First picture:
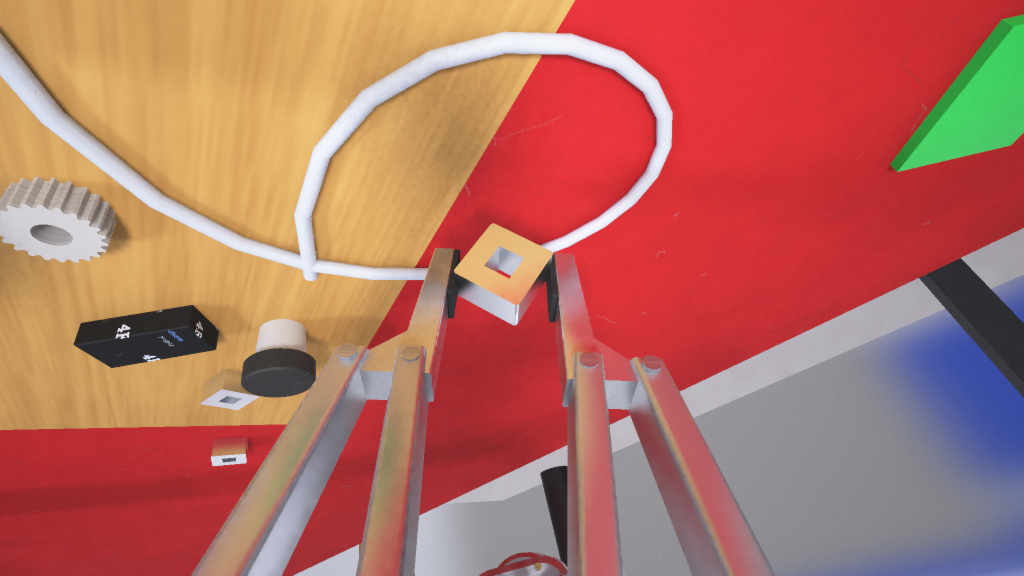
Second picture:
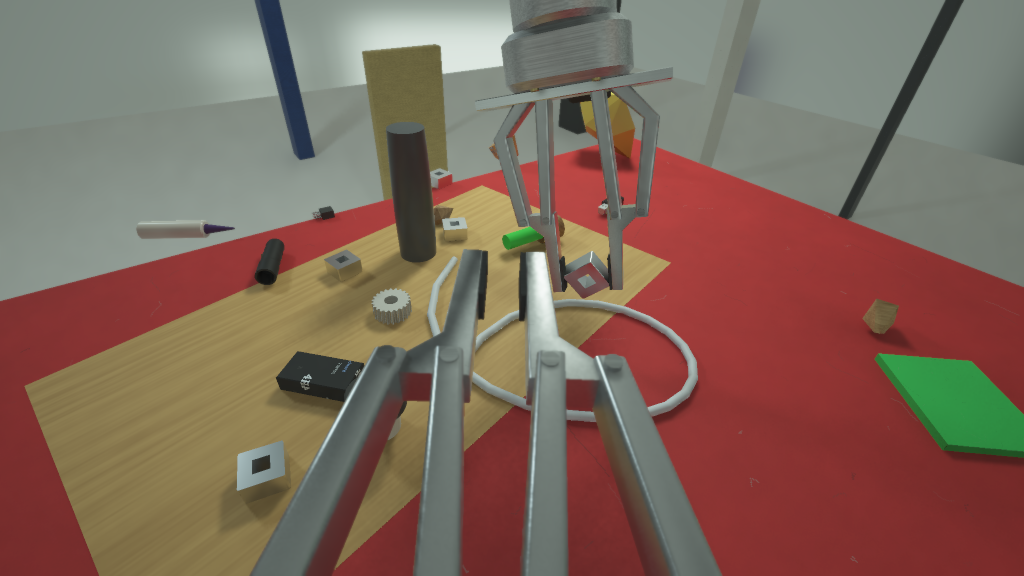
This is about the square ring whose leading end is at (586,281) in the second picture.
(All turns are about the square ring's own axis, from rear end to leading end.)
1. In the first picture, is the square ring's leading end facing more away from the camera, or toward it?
away
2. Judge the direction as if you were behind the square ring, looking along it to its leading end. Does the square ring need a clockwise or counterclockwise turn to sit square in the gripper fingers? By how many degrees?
29° counterclockwise
